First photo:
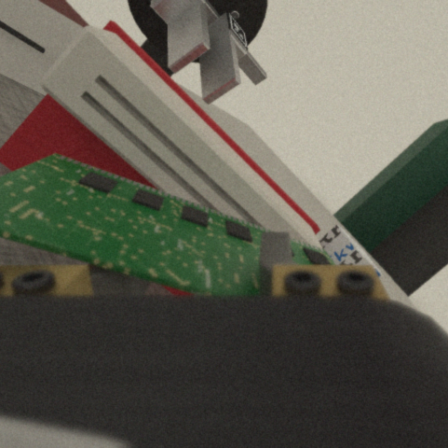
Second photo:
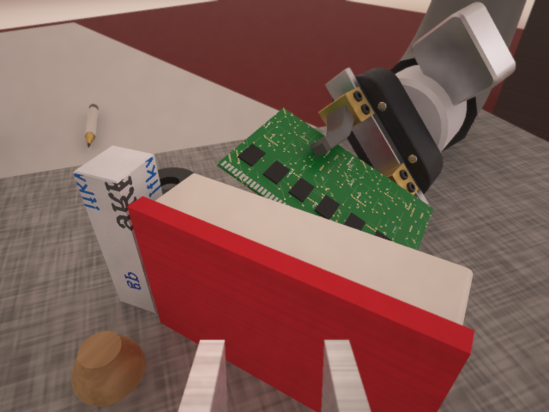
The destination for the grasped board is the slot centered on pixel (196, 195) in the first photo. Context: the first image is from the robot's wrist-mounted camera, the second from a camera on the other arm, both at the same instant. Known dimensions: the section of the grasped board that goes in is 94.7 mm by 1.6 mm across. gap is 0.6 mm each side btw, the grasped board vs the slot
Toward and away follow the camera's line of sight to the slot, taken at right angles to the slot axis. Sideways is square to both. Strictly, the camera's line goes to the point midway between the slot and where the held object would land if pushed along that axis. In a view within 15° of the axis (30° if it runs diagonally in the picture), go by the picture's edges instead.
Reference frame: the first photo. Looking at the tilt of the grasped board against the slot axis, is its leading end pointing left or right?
Left

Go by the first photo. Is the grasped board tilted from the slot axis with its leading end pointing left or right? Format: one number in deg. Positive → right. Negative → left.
-2

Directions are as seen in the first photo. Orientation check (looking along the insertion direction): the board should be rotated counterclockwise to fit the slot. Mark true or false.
False

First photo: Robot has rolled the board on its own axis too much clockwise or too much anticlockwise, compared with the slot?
anticlockwise

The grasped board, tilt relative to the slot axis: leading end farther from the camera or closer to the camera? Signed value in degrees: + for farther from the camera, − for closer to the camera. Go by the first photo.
3

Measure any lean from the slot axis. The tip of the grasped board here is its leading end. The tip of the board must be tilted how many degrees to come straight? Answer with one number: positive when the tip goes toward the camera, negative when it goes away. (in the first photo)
+3°
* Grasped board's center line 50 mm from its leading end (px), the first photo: [201, 270]
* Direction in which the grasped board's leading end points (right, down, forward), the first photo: [-0.17, -0.32, 0.93]
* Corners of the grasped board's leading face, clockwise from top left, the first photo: [64, 156], [318, 247], [317, 251], [62, 160]
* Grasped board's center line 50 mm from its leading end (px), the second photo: [348, 167]
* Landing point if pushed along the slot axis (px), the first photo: [203, 200]
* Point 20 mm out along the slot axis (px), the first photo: [192, 214]
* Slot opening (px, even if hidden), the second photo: [302, 242]

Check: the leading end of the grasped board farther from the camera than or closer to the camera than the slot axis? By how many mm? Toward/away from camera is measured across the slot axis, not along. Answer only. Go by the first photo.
Farther, 1 mm

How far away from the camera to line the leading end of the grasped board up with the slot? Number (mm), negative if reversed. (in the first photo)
-1

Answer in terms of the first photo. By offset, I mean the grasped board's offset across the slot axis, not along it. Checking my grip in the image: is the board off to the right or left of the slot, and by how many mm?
Right, 3 mm

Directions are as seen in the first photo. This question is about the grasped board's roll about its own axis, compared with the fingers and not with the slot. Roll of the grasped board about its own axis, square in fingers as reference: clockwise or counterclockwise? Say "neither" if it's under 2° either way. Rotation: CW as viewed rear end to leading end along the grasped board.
Clockwise
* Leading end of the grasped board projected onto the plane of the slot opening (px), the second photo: [296, 239]
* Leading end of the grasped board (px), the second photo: [305, 227]
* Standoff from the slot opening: 9 mm
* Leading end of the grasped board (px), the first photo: [202, 207]
